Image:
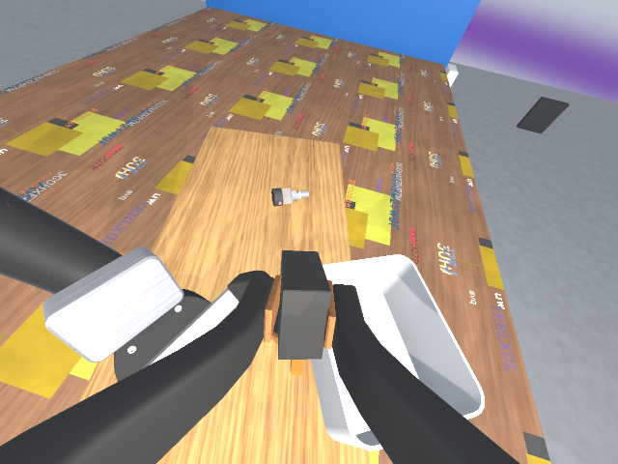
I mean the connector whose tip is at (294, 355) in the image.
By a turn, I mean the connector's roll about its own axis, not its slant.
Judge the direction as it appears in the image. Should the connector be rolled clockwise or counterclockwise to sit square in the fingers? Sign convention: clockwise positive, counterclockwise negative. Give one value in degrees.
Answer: 8
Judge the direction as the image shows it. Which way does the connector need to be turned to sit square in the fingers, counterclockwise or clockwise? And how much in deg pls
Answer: clockwise, 8°
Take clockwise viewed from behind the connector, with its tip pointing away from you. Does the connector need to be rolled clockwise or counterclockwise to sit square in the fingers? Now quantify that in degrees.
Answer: clockwise, 8°
